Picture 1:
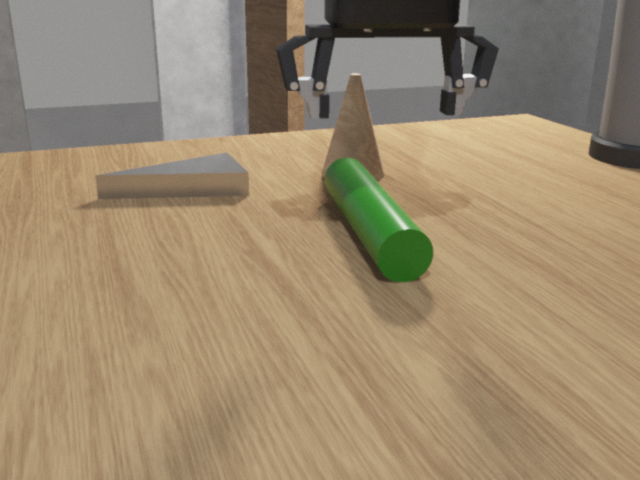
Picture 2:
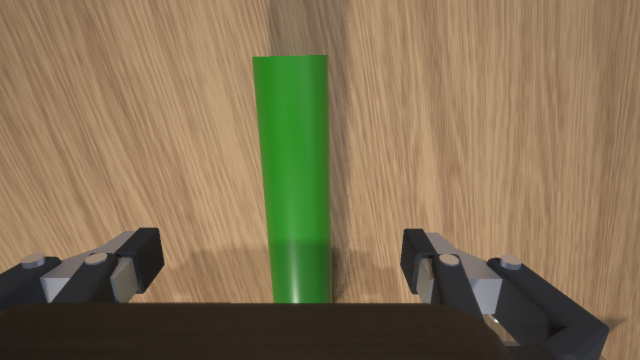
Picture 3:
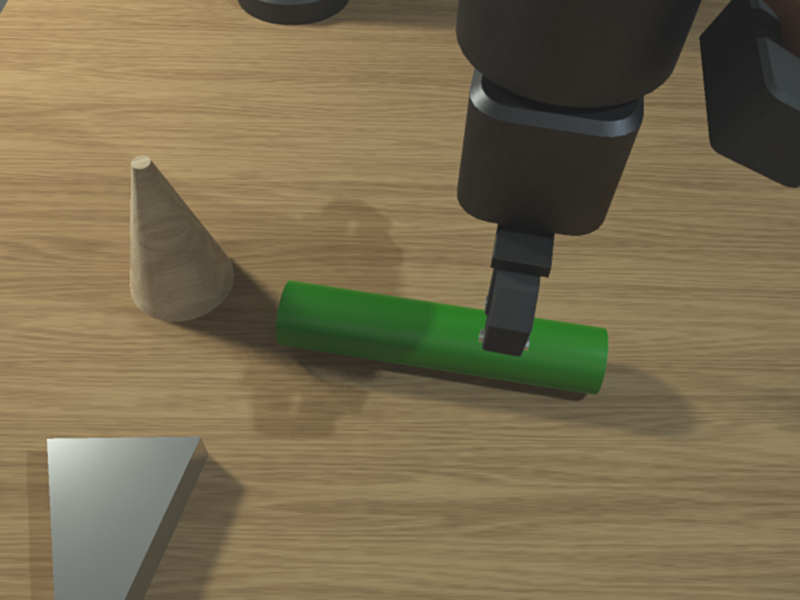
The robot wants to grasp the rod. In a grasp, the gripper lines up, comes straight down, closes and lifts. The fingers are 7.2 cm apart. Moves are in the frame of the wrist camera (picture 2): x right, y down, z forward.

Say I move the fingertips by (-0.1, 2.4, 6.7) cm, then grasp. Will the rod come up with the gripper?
No.
